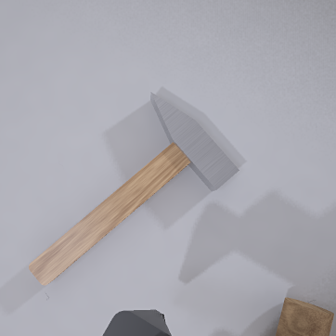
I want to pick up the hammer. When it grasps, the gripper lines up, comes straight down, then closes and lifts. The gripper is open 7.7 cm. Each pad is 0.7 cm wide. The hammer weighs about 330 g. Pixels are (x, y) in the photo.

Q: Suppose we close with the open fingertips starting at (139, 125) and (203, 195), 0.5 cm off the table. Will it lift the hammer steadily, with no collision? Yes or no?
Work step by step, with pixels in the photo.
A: Way in: clear.
The fingers overlap it by 1.3 cm from their tips.
Width at the pads: 2.0 cm
Once gripped, the pads press on it head-on.
Weight: about 330 g
Center of mass: (186, 153), 1.2 cm horizontally from the middle of where it's gripped
The pads can hold that.
Answer: Yes
